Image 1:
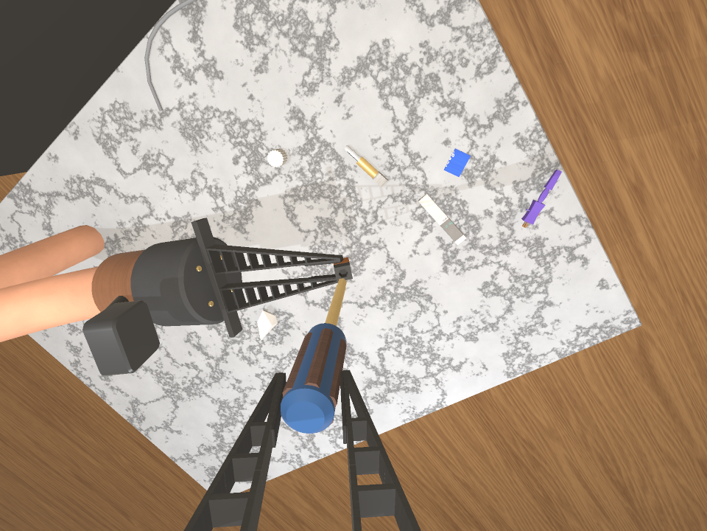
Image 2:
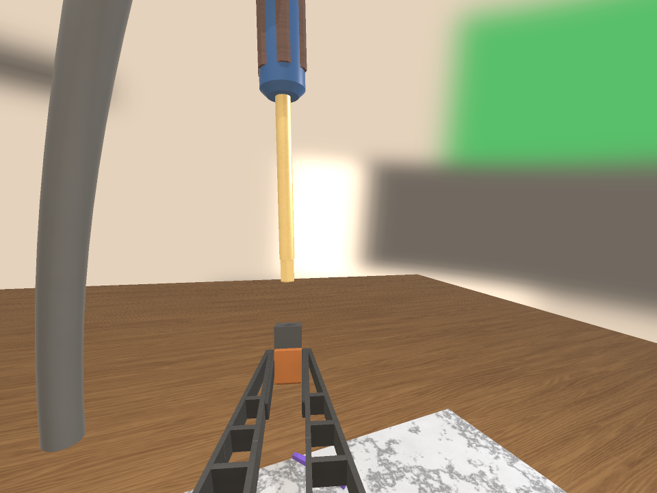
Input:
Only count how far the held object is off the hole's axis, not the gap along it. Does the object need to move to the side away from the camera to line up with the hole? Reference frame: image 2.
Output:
Yes
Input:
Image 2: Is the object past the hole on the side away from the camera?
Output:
No
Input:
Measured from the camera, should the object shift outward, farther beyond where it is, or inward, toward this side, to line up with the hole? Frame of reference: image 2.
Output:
Outward
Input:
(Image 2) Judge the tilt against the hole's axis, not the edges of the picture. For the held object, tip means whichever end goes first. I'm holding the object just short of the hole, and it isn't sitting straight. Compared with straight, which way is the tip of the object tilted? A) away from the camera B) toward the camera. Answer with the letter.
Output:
A
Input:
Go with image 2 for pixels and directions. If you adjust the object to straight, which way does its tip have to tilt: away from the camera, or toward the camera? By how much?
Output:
Toward the camera, 8 degrees
